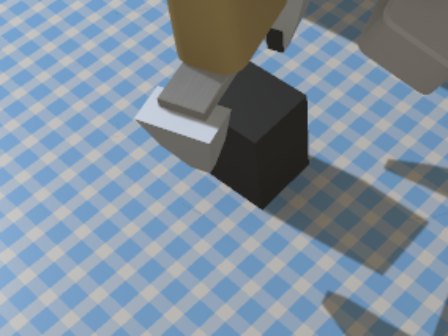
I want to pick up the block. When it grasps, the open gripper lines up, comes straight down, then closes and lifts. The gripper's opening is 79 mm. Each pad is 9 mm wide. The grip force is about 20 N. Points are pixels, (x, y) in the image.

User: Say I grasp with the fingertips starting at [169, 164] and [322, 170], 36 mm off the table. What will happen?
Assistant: It slips out as the fingers close.
